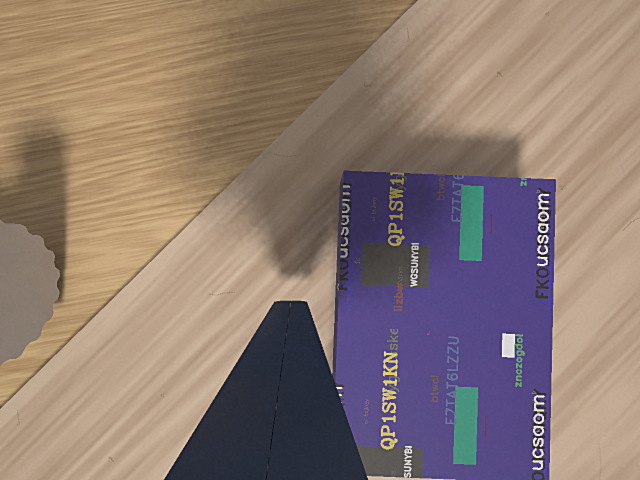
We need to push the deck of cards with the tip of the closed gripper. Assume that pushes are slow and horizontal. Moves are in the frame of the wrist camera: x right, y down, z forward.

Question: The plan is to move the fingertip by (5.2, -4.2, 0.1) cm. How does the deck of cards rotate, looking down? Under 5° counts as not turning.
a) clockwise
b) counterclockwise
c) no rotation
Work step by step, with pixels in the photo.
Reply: The push goes from (291, 305) to (438, 188).
In the photo, it goes mostly right.
The center of mass is at (433, 318).
The push's line passes above the center of mass.
Pushing right, above the center of mass, turns it clockwise.
Answer: a
